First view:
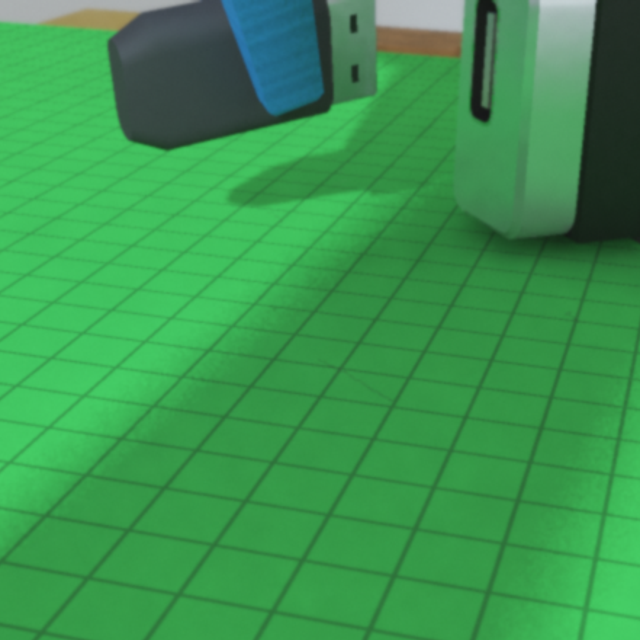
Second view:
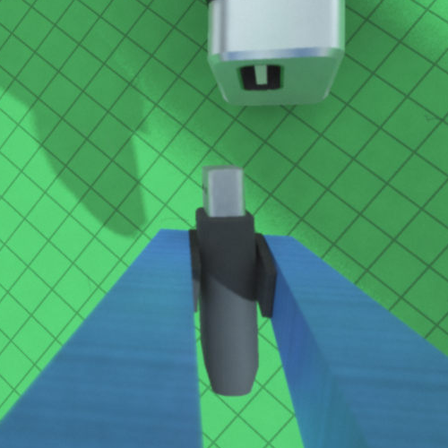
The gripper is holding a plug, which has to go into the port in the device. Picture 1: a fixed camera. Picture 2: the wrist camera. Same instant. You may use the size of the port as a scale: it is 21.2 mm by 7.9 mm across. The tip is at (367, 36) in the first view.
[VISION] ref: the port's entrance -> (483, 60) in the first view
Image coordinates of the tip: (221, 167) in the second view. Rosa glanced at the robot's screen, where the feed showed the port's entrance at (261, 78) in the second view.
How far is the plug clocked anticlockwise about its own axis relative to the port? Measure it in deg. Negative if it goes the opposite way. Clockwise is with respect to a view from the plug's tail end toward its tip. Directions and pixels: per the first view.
-10
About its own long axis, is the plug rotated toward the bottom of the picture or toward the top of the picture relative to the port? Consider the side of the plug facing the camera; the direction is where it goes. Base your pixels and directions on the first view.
Down
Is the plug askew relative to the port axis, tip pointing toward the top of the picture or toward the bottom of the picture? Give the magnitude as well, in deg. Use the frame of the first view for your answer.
9 deg up
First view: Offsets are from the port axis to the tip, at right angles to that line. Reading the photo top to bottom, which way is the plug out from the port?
Toward the top
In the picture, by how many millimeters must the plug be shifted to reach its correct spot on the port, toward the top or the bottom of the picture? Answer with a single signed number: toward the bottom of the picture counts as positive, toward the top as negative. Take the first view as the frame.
+5.0 mm
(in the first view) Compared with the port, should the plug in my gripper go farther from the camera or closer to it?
It should go closer to the camera.
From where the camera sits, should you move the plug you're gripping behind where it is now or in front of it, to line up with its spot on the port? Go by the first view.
In front
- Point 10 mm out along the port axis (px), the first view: (432, 63)
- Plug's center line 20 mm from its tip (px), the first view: (262, 59)
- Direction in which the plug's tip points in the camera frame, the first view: [0.90, -0.28, 0.35]
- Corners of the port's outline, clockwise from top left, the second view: (238, 66), (280, 64), (280, 89), (244, 90)
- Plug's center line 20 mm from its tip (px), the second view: (224, 262)
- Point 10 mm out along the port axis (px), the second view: (260, 125)
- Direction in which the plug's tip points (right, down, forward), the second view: [-0.05, -1.00, -0.08]
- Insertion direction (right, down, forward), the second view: [0.03, -1.00, 0.06]
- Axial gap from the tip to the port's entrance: 19.1 mm
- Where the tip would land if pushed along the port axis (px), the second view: (222, 75)
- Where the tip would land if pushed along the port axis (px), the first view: (465, 33)
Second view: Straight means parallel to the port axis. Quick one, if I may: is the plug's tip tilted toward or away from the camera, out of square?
Toward
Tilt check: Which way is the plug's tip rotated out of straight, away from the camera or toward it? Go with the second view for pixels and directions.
The tip is rotated 8° toward the camera.
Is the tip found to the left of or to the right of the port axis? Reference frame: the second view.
Left
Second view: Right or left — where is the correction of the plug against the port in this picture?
Right
